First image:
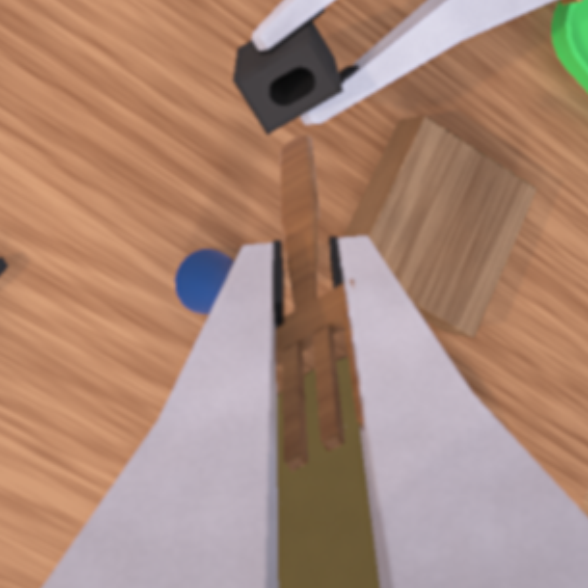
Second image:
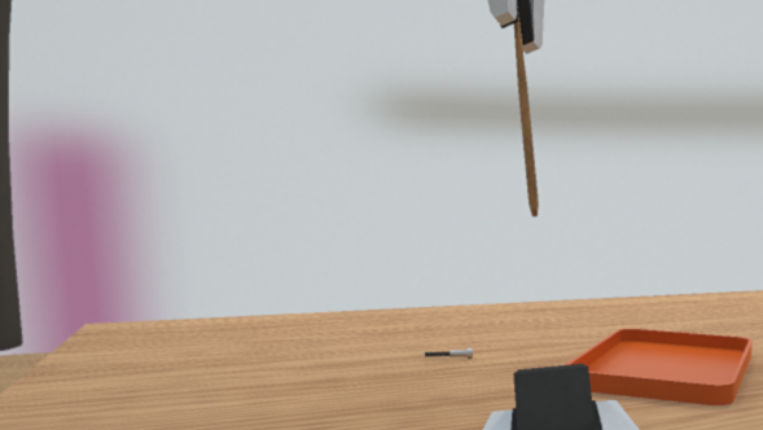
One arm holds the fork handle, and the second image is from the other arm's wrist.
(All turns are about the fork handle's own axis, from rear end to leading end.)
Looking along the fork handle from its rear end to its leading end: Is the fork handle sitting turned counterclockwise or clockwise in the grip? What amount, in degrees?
27° counterclockwise
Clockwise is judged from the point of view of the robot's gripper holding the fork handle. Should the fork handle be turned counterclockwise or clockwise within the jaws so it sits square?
Clockwise
